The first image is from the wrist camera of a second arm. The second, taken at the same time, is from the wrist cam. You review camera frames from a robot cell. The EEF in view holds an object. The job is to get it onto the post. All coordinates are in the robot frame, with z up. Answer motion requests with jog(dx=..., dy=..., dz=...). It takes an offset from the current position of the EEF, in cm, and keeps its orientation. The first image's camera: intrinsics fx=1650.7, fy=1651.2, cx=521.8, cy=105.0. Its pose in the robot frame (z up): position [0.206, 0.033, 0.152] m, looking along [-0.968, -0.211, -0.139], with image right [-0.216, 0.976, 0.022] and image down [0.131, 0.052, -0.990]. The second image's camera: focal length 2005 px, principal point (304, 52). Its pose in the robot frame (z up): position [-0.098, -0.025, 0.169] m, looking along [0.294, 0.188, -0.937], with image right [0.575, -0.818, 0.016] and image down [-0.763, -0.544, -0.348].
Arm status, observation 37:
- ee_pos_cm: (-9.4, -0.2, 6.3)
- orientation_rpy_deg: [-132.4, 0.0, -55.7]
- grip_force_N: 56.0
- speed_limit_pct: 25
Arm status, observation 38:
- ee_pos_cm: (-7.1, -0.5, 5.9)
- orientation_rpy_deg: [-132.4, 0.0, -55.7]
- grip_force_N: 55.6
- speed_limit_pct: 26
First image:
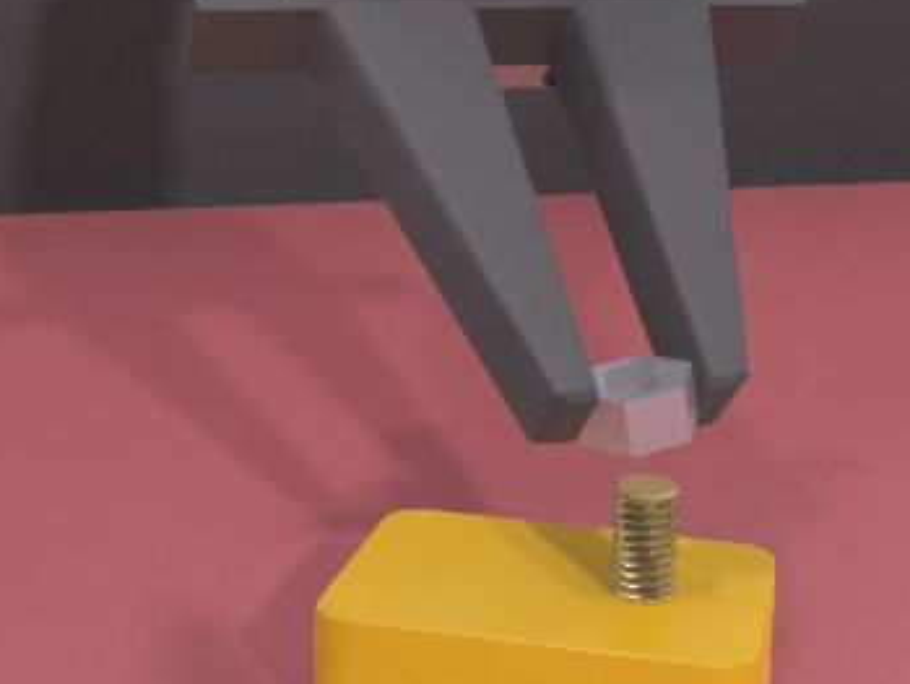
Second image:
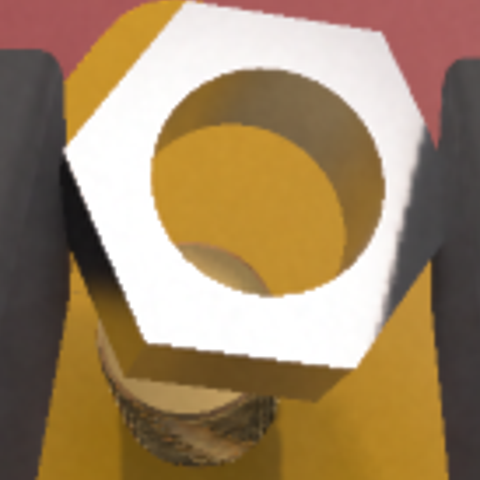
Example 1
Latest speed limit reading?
26%
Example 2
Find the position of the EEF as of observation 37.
(-9.4, -0.2, 6.3)
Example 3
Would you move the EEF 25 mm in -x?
jog(dx=-2.5, dy=0.0, dz=0.0)
